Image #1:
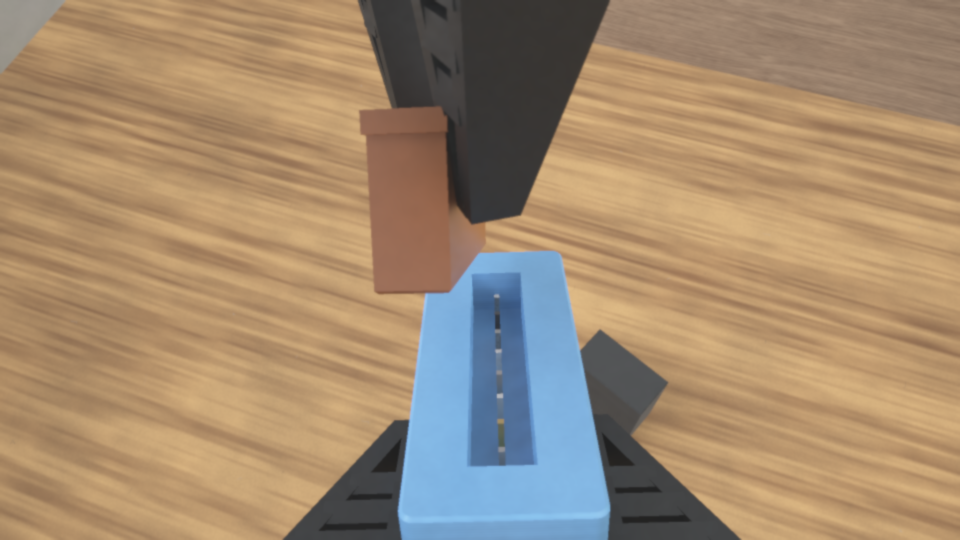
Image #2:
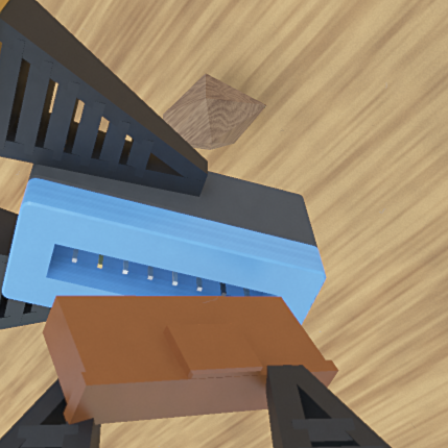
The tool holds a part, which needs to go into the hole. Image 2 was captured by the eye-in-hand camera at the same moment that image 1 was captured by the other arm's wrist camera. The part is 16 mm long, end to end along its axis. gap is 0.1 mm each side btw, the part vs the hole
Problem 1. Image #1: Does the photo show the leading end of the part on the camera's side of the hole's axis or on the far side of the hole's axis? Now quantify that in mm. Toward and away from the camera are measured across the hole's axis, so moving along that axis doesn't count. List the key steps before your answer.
Image #1: leading end at [442, 264], hole at [498, 351]
Image #2: leading end at [169, 311], hole at [162, 286]
Let g be the gap along the axis, d the offset away from image #1's camera, and s the offset to the right in image #1
s ≈ -5.9 mm
In image #1 it looks 9.7 mm out along the axis: 0.8 g + 0.6 d + 0.03 s = 9.7
In image #2 it looks 0.9 mm across the axis (right is positive): 0.97 d - 0.24 s = 0.9
Solving: g = 12.7 mm, d = -0.5 mm
Answer: Camera's side, 0.5 mm

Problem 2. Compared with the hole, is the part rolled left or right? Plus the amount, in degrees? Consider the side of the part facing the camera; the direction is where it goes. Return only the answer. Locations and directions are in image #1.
Left, 4°

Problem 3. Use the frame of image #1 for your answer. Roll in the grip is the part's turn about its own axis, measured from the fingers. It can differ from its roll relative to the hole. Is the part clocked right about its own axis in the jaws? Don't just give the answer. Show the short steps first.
Across its leading end, its midline runs from [412, 265] to [472, 264]
Square in the fingers, that would run from [413, 267] to [471, 262]
So it's rolled about 24° left
Answer: No

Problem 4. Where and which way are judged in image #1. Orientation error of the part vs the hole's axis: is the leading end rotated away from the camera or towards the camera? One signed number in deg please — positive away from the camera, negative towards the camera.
-22

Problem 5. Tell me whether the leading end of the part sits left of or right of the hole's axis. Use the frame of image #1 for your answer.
Left

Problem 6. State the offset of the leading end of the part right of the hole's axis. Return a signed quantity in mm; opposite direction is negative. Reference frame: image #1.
-5.9
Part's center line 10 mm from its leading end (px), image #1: [439, 173]
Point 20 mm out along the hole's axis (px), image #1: [493, 200]
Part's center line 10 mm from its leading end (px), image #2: [197, 364]
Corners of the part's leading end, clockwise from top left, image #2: [55, 293], [280, 295], [262, 326], [41, 330]
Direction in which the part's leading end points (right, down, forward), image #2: [-0.36, -0.61, 0.71]
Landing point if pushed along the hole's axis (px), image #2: [168, 257]
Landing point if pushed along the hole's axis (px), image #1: [449, 356]

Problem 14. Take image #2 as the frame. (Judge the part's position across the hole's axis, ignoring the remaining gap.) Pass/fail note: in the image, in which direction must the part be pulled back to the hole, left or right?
Left

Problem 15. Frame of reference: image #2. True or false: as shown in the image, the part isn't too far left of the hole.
True

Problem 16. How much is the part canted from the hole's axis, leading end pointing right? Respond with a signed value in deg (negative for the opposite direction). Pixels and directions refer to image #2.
-21

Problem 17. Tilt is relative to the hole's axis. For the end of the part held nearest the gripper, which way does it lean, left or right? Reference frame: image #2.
right
